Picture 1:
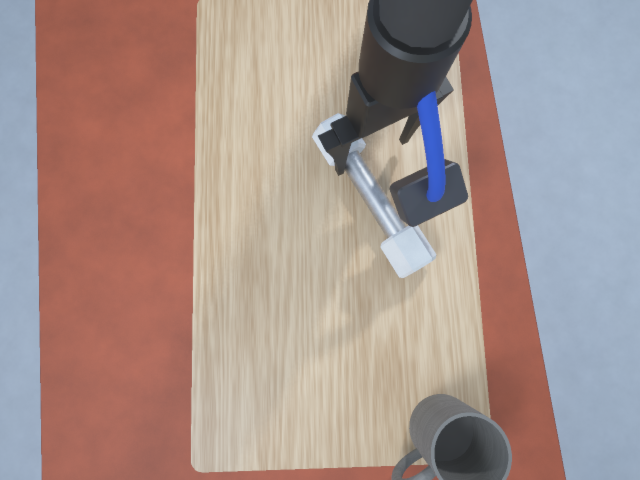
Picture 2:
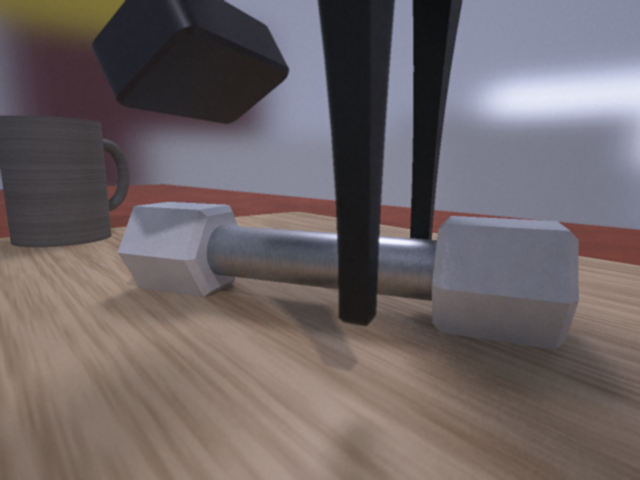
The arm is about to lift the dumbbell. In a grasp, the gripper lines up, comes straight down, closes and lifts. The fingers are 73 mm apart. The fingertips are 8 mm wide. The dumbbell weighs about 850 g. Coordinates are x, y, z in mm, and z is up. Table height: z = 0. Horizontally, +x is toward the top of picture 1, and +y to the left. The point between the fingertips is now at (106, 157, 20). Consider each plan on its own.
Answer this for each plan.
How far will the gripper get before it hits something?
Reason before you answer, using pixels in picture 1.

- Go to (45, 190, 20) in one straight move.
Path of the gripper's tip: (371, 156) to (342, 210)
Height above the table: 20 mm to 20 mm
After 55 mm, a finger hits the dumbbell at (379, 186).
Answer: About 55 mm

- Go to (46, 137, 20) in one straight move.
Path of the gripper's tip: (371, 156) to (391, 209)
Height above the table: 20 mm to 20 mm
Nothing is in the way.
Answer: All the way
